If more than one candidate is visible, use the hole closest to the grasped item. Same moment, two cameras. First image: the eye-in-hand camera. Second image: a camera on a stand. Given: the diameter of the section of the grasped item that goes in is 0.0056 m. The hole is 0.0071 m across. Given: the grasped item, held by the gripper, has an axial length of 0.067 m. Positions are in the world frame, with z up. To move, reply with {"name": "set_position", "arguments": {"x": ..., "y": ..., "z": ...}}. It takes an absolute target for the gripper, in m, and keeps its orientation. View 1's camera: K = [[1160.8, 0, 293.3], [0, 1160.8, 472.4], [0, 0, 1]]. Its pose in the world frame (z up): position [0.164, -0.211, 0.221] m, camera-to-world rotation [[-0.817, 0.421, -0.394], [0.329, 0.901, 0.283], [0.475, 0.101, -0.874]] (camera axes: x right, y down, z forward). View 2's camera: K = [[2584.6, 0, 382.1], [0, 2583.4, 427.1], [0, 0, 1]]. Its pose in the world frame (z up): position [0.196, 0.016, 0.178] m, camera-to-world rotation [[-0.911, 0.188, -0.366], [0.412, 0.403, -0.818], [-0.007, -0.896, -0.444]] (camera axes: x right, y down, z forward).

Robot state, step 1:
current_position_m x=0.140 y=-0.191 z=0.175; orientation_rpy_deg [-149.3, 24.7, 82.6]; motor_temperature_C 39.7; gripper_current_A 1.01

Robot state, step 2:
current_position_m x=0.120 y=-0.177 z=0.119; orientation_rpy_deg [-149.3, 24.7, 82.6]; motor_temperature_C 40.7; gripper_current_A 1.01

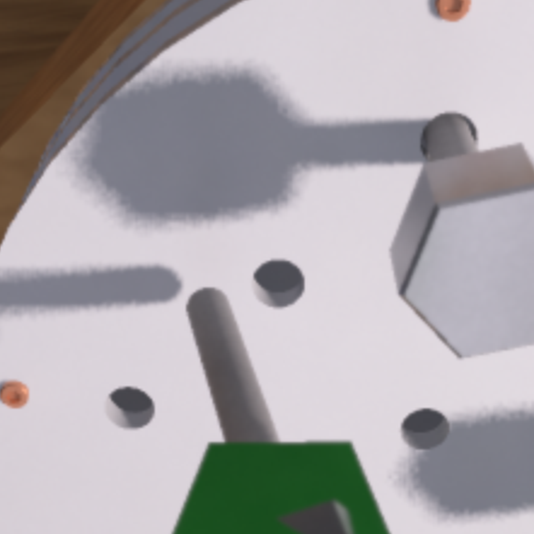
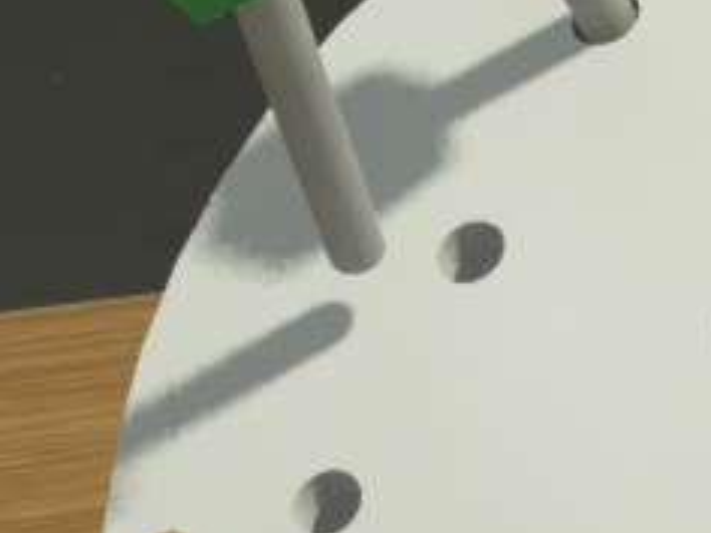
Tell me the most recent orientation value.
[-149.3, 24.7, 82.6]

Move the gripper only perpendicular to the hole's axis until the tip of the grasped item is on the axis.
{"name": "set_position", "arguments": {"x": 0.113, "y": -0.174, "z": 0.123}}
